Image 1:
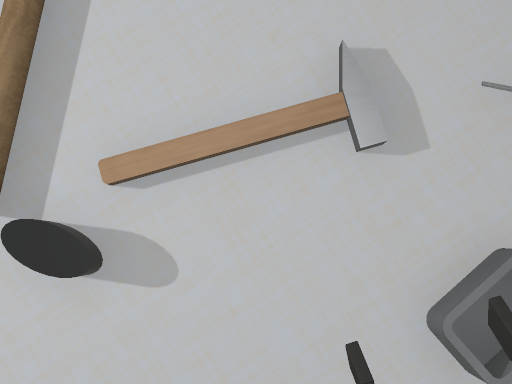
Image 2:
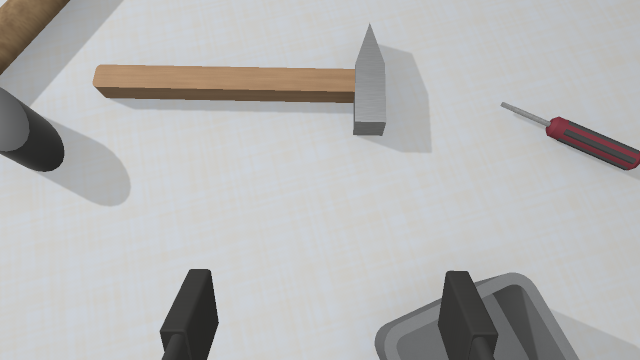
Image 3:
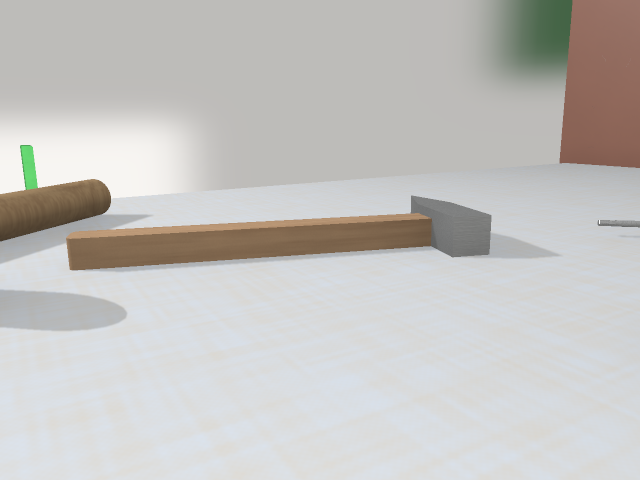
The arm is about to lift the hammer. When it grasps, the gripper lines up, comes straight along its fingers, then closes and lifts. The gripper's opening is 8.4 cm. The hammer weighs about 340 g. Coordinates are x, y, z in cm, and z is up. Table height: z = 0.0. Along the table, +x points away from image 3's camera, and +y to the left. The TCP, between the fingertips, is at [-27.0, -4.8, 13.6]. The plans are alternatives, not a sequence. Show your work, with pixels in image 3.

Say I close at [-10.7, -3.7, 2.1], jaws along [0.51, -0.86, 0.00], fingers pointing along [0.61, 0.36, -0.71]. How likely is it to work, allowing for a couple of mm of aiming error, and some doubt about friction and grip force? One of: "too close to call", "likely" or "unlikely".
Open fingertips: [391, 218] and [494, 204]
Their height above the table: 2.1 cm
Way in: clear.
The fingers overlap it by 1.4 cm from their tips.
Width at the pads: 2.9 cm
Once gripped, the pads press on it head-on.
Weight: about 340 g
Center of mass: [420, 226]
The pads can hold that.
Answer: likely

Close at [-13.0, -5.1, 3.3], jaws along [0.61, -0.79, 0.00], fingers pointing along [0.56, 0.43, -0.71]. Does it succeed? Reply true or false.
Open fingertips: [430, 205] and [522, 190]
Their height above the table: 3.3 cm
Way in: clear.
Between the pads: nothing. They close 0.3 cm short of it.
Answer: false

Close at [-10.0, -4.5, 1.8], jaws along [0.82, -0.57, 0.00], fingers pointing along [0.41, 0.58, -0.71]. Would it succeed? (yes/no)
Open fingertips: [427, 225] and [478, 205]
Their height above the table: 1.8 cm
Way in: clear.
The fingers overlap it by 1.9 cm from their tips.
Width at the pads: 4.0 cm
Once gripped, the pads press on it head-on.
Weight: about 340 g
Center of mass: [420, 226]
The pads can hold that.
Answer: yes

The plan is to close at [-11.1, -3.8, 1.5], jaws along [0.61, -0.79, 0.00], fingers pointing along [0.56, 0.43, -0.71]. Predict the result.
Open fingertips: [400, 232] and [491, 215]
Their height above the table: 1.5 cm
Way in: clear.
The fingers overlap it by 2.4 cm from their tips.
Width at the pads: 3.6 cm
Once gripped, the pads press on it head-on.
Weight: about 340 g
Center of mass: [420, 226]
The pads can hold that.
Answer: It's held firmly, and lifts cleanly.

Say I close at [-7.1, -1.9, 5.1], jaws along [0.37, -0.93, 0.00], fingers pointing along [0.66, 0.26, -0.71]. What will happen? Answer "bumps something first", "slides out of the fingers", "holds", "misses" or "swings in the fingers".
Open fingertips: [351, 161] and [461, 156]
Their height above the table: 5.1 cm
Way in: clear.
Between the pads: nothing. They close 2.7 cm to the side of it.
Answer: misses
